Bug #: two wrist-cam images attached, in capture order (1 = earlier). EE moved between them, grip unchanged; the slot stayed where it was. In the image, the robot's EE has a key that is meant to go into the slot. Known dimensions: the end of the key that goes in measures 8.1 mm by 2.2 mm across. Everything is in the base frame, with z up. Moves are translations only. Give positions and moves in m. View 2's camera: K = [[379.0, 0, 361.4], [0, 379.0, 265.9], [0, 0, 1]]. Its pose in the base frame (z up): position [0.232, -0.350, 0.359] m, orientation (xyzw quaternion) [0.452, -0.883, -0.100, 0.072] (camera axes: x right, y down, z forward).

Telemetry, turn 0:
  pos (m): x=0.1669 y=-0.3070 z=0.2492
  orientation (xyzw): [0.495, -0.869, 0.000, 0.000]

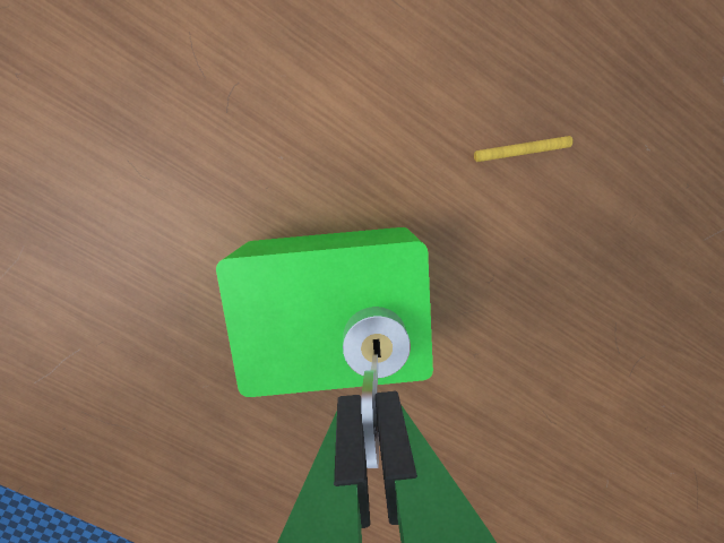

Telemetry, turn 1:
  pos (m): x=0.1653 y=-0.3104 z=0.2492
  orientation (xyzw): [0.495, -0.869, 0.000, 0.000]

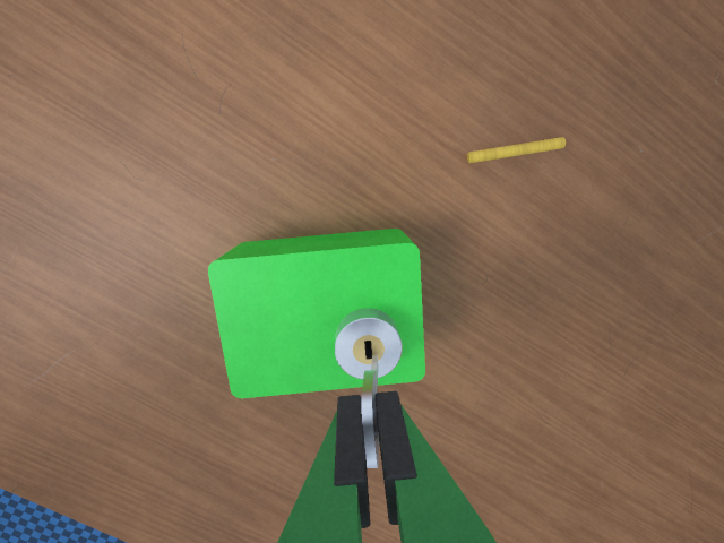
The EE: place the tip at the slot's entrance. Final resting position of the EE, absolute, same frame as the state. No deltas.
x=0.1691 y=-0.3097 z=0.2472

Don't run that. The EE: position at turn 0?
x=0.1669 y=-0.3070 z=0.2492
